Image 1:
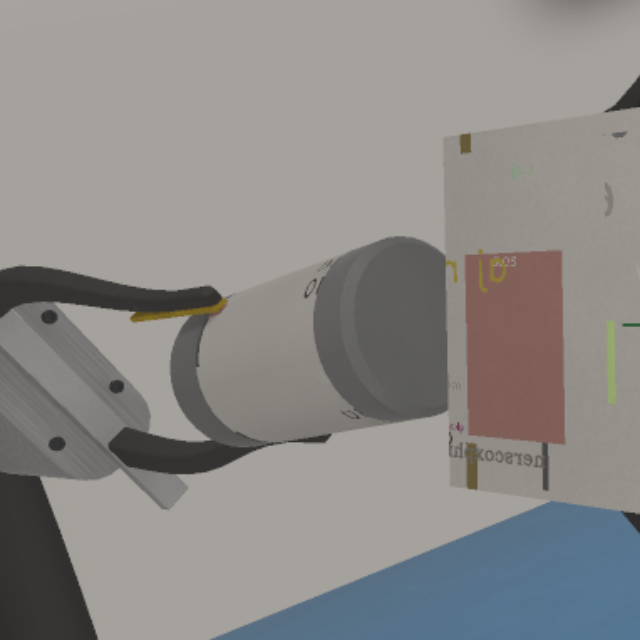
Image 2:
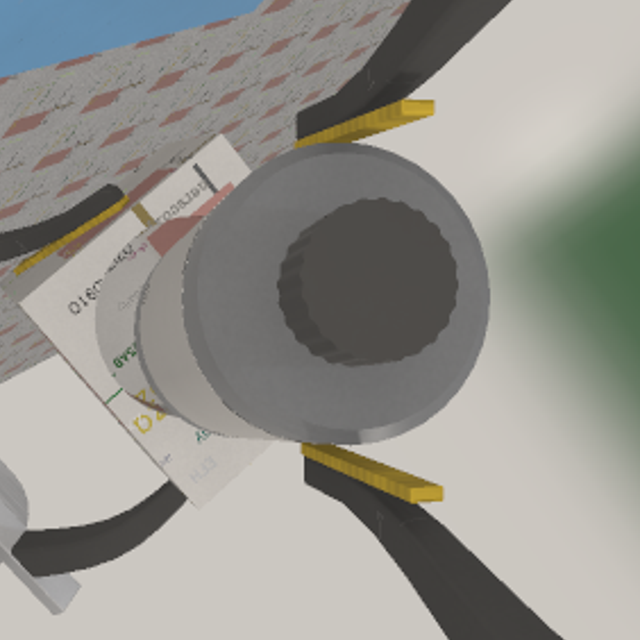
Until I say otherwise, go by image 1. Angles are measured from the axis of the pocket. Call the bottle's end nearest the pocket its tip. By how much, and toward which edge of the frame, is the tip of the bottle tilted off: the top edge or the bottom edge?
10.5° toward the top edge

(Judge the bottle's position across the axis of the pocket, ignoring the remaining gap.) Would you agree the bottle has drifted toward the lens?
No

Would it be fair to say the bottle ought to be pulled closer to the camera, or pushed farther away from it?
pulled

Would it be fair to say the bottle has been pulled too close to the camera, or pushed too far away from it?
pushed

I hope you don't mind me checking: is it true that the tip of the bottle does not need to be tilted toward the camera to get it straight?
Yes

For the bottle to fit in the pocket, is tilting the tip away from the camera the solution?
Yes
